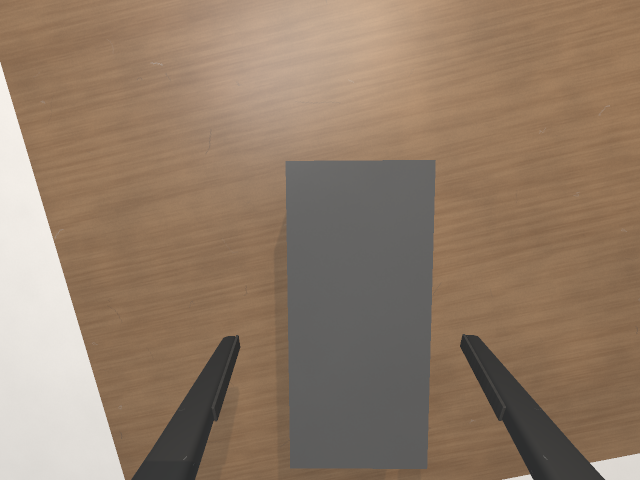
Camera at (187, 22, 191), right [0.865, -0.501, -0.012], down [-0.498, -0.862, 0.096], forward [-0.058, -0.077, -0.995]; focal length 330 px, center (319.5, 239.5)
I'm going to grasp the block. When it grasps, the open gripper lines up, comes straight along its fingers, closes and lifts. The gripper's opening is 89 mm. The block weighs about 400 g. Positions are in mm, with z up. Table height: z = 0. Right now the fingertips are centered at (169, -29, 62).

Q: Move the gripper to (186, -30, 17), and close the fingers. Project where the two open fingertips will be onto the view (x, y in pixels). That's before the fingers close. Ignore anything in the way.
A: (287, 293) and (453, 292)

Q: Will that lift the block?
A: Yes

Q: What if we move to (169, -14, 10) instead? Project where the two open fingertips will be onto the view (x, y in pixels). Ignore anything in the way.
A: (249, 280) and (409, 279)

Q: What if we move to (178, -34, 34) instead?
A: (274, 317) and (457, 316)

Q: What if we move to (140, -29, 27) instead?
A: (209, 340) and (381, 339)

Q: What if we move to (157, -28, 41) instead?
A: (228, 333) and (417, 332)
